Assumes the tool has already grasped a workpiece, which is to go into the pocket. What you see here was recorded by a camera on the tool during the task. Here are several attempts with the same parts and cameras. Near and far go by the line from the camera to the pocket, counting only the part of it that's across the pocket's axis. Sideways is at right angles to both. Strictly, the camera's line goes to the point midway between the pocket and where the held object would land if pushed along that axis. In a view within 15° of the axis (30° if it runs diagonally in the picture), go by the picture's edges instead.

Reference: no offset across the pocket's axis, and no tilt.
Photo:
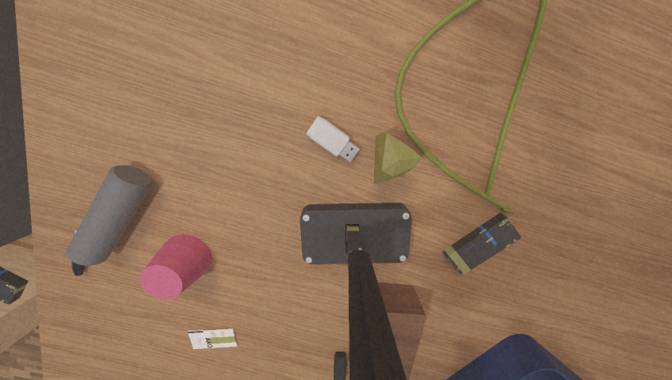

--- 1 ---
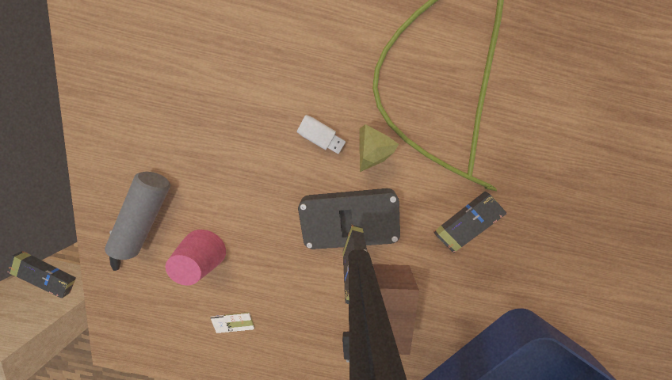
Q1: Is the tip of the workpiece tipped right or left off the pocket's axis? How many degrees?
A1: left, 2°

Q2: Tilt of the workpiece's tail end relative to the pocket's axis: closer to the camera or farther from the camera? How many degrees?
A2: 0°

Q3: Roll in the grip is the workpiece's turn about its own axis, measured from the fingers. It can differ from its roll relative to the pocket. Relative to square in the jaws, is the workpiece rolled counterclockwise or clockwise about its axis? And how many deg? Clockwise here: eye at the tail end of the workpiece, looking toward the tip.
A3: clockwise, 17°

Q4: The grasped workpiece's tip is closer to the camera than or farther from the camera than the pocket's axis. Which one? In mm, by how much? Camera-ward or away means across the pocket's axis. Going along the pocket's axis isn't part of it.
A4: farther, 2.5 mm
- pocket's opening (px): (346, 223)
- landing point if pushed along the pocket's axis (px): (351, 226)
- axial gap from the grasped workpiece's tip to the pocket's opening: 23.2 mm

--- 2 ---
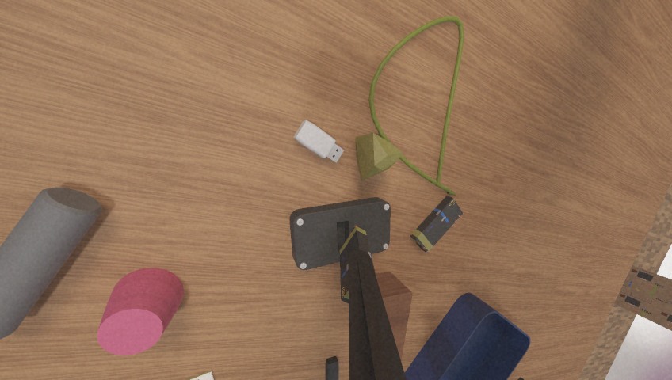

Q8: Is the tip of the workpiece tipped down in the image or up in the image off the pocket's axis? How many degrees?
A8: up, 19°

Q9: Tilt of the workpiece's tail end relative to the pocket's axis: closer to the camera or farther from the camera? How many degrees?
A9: closer, 12°

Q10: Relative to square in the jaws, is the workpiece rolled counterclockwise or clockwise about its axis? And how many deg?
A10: clockwise, 31°

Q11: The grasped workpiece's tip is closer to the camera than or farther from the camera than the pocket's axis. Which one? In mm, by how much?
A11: farther, 0.6 mm
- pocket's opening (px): (343, 236)
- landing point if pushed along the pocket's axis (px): (346, 233)
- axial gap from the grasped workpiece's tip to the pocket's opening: 11.6 mm

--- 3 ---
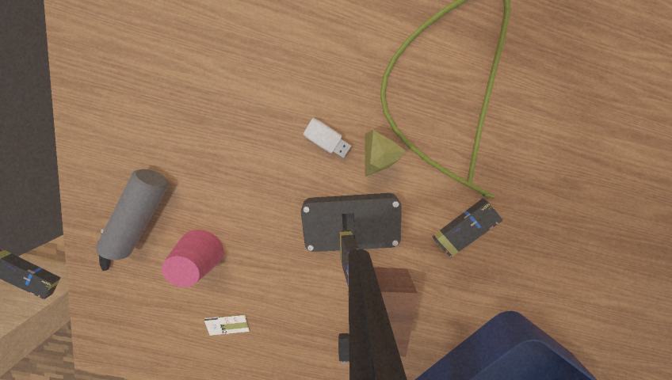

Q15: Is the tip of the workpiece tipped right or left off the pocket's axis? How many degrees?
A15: left, 8°

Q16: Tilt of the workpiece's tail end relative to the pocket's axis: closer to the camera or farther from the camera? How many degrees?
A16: closer, 5°

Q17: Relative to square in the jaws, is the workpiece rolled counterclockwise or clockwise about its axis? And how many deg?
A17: 0°

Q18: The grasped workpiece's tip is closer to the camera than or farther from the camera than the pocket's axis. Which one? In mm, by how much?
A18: farther, 3.1 mm
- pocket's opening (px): (348, 227)
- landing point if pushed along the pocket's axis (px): (344, 230)
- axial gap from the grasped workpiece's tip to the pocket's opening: 24.6 mm

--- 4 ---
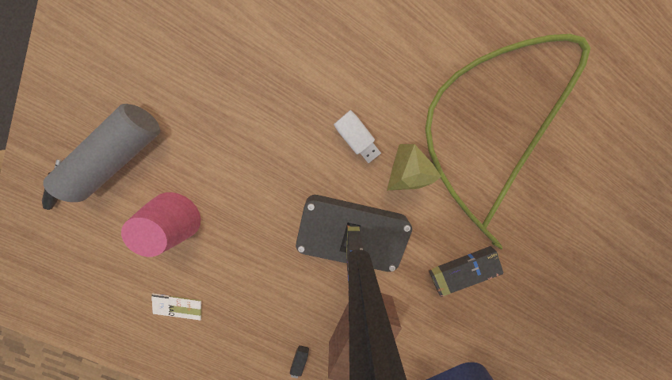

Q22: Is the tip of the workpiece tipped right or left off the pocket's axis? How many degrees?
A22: 0°

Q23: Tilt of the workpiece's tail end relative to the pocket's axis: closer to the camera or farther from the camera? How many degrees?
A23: 0°

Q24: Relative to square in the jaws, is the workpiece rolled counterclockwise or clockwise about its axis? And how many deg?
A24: clockwise, 3°

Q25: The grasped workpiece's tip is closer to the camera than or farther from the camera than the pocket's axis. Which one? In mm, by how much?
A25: farther, 0.8 mm
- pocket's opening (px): (349, 238)
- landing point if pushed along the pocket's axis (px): (352, 239)
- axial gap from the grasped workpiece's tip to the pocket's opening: 0.2 mm
